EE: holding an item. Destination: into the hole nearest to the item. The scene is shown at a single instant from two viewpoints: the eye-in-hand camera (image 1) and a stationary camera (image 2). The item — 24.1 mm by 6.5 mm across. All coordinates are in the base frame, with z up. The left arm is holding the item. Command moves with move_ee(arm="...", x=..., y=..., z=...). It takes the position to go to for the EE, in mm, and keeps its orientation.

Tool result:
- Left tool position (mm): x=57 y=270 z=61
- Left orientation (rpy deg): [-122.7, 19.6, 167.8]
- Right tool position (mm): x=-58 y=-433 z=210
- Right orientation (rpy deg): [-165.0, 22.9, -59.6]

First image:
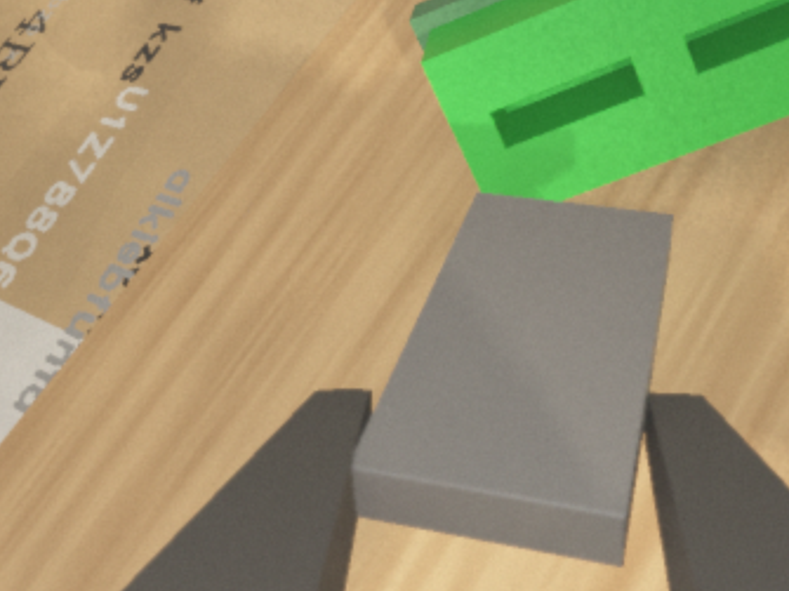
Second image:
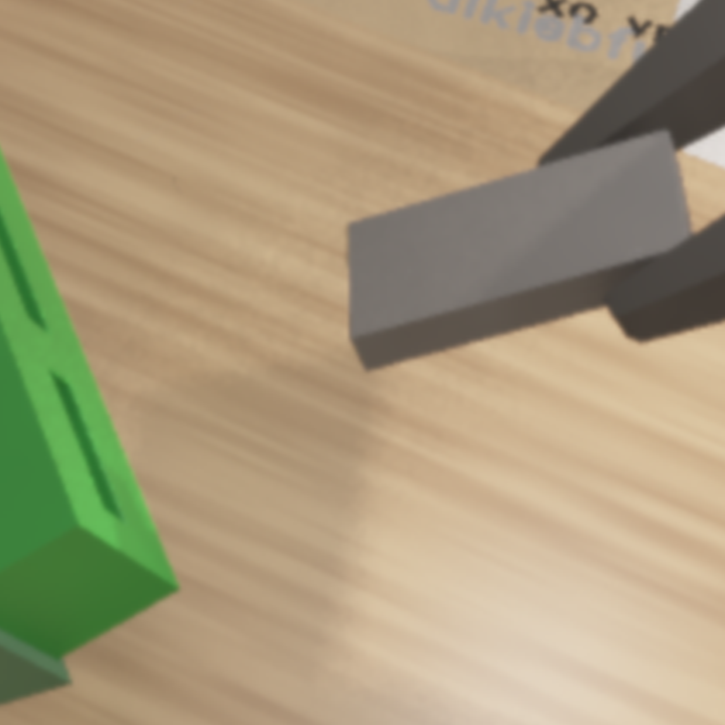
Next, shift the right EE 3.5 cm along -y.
move_ee(arm="right", x=-58, y=-468, z=210)
